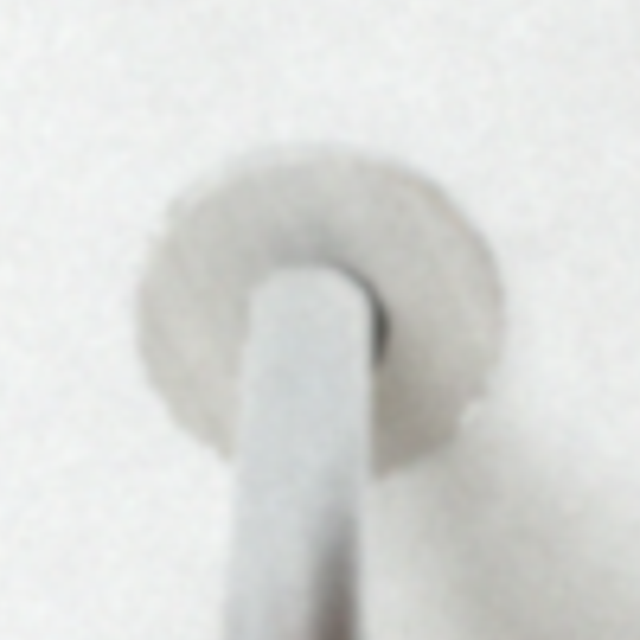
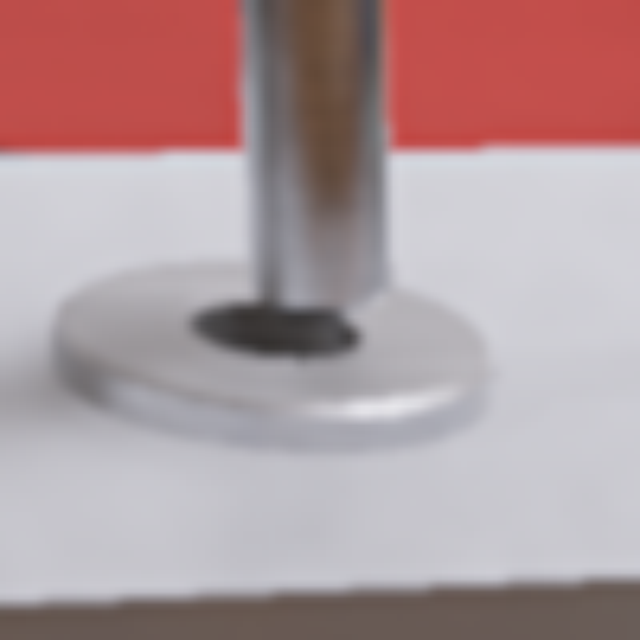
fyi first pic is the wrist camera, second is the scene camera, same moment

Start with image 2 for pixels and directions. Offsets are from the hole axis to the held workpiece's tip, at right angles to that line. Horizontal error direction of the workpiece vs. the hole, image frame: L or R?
R
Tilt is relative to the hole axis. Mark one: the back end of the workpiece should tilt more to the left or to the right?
right
